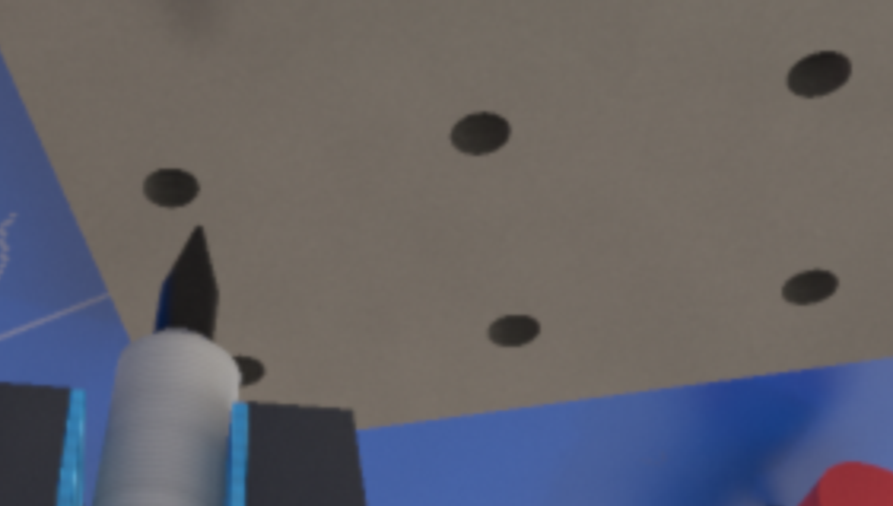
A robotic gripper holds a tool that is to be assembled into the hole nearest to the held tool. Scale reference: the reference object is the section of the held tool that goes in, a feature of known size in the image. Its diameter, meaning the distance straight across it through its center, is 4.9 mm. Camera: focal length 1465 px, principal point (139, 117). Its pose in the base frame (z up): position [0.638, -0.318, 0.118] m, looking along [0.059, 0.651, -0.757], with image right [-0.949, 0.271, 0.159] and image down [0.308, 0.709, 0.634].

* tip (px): (199, 228)
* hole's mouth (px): (170, 188)
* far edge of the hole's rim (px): (170, 207)
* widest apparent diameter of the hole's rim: 57 px
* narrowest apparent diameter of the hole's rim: 40 px
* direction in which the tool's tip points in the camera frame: [0.13, -0.67, 0.73]
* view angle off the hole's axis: 46°
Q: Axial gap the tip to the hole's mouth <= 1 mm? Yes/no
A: no
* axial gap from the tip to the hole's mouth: 11.8 mm
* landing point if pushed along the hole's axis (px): (199, 131)
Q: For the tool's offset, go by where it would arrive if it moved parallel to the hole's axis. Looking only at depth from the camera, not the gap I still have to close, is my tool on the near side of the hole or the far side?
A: It's on the near side.
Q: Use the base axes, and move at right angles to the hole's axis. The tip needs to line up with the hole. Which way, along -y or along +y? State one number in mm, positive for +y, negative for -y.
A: 6.5
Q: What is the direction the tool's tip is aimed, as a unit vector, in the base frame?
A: [-0.29, 0.03, -0.96]
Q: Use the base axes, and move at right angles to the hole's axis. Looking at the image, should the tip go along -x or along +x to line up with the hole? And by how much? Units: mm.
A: +x, 4.3 mm
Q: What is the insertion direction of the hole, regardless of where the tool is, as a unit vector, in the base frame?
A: [-0.19, 0.00, -0.98]
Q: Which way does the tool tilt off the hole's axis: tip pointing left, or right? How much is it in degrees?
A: right, 6°
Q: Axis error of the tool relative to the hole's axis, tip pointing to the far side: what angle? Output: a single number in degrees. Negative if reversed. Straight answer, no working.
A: 0
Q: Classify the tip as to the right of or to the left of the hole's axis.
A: right
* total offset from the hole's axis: 7.8 mm
